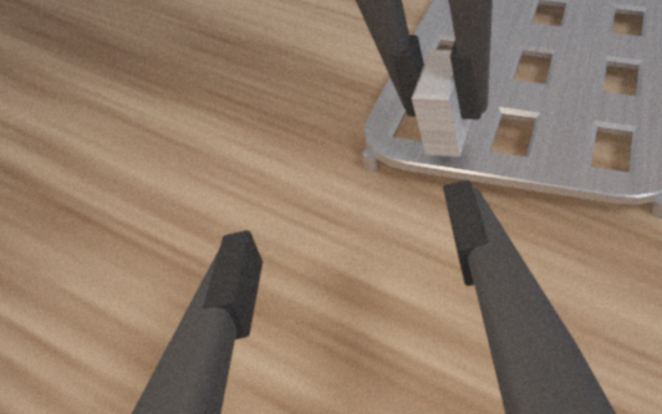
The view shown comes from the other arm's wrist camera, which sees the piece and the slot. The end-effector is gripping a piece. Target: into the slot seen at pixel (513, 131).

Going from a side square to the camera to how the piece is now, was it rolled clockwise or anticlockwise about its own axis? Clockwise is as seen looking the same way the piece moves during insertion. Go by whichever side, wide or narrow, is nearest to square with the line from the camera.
Clockwise

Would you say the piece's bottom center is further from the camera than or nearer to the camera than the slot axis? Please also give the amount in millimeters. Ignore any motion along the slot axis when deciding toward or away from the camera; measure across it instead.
9 mm nearer

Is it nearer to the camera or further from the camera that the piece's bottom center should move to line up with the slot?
Further

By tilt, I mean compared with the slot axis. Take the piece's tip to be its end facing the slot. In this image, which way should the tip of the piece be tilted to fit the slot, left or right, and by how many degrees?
Left, 8 degrees

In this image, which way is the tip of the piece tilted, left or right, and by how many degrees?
Right, 8 degrees

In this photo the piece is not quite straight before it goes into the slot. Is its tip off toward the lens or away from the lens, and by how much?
Away from the lens, 8°

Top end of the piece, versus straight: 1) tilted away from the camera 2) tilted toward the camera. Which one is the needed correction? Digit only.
1

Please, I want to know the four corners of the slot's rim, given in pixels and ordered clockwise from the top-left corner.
(502,109), (536,114), (526,154), (489,148)

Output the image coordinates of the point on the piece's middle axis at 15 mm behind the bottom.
(443,96)

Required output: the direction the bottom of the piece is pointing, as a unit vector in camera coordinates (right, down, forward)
[0.13, 0.63, 0.77]

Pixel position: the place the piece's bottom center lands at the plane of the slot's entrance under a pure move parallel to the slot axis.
(450,146)

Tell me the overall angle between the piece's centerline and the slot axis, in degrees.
11
